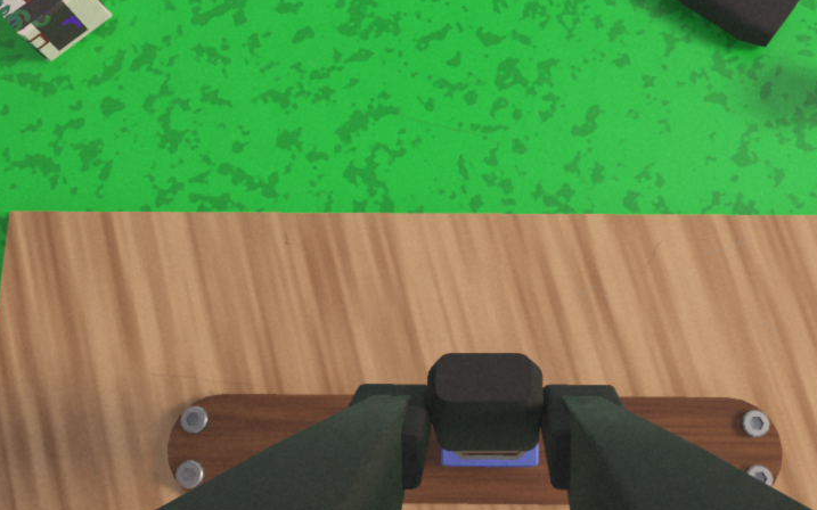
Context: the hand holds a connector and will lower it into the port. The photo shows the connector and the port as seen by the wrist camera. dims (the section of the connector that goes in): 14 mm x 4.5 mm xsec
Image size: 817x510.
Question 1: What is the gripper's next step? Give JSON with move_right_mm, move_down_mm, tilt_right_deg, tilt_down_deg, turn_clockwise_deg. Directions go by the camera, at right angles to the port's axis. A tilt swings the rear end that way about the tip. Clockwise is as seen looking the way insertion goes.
{"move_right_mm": 0.0, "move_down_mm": 0.0, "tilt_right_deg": 1, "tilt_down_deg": 11, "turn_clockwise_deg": 0}
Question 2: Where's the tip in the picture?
(489, 439)
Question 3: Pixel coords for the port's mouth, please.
(489, 442)
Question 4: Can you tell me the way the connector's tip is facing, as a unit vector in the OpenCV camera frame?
[0.02, 0.40, 0.92]
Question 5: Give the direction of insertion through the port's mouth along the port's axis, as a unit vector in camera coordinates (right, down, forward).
[0.01, 0.21, 0.98]
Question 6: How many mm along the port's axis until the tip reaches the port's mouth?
Can't tell exactly from nearly end-on: probably 3 to 20 mm. A side view would settle it.
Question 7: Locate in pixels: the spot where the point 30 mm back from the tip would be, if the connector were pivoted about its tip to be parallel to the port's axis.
(488, 429)
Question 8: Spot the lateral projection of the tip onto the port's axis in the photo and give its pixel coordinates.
(489, 439)
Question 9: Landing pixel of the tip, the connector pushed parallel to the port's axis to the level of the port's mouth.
(489, 442)
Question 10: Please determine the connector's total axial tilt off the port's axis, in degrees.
11°
